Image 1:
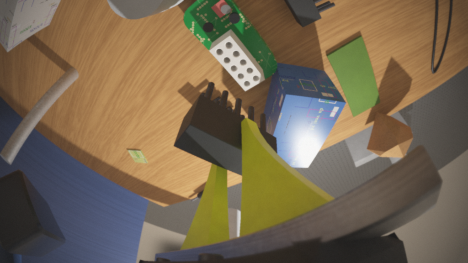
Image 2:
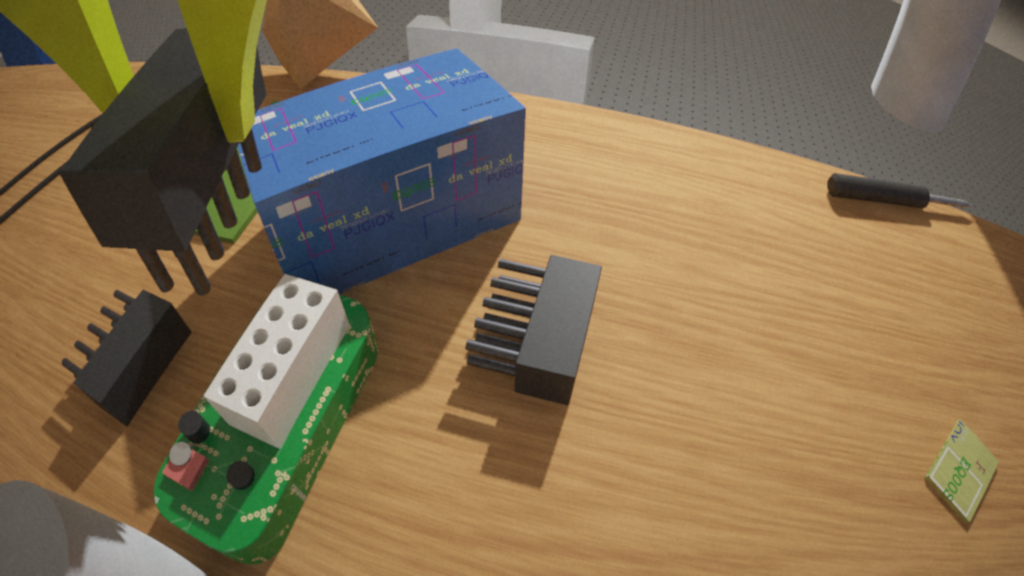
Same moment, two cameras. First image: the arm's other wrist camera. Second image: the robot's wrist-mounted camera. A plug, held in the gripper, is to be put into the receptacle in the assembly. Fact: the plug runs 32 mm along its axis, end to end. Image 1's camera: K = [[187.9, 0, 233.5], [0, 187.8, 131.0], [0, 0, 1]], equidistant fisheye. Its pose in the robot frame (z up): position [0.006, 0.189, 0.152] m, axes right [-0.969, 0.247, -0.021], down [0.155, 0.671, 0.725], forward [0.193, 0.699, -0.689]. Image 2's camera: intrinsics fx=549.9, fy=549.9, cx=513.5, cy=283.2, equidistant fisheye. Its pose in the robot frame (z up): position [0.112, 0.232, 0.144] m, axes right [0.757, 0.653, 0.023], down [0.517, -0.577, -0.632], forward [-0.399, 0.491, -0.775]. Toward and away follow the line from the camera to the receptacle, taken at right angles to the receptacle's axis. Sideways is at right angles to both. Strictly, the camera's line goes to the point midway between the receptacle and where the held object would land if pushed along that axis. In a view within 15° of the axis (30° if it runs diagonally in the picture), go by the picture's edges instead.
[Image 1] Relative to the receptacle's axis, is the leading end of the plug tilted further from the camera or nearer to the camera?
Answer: Nearer
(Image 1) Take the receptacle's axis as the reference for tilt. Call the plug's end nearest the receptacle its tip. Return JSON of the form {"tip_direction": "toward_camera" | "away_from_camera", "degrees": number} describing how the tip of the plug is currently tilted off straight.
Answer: {"tip_direction": "toward_camera", "degrees": 3}
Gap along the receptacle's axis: 0.0438 m
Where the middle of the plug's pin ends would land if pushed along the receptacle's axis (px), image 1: [235, 66]
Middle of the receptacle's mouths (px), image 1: [238, 65]
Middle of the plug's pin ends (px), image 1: [234, 105]
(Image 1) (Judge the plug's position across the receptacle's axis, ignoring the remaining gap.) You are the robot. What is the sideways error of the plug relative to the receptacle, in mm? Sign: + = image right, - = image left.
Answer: -2.0 mm
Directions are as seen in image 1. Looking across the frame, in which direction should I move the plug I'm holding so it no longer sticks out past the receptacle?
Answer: To the right.
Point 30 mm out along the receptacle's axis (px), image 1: [238, 88]
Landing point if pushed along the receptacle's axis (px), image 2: [277, 345]
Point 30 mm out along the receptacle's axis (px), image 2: [228, 264]
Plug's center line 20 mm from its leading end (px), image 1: [230, 134]
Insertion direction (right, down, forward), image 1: [0.02, -0.72, 0.69]
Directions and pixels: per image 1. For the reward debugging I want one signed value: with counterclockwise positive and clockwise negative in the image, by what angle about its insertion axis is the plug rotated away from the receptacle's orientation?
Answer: 18°
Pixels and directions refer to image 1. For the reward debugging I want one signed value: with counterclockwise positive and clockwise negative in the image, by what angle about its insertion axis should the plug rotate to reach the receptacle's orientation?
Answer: -18°
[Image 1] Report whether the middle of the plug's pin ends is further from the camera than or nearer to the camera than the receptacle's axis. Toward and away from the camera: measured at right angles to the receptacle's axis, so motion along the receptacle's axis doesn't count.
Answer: Further
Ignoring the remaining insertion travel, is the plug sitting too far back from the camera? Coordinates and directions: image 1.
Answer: Yes.
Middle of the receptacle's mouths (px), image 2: [270, 341]
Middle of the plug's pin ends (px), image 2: [212, 221]
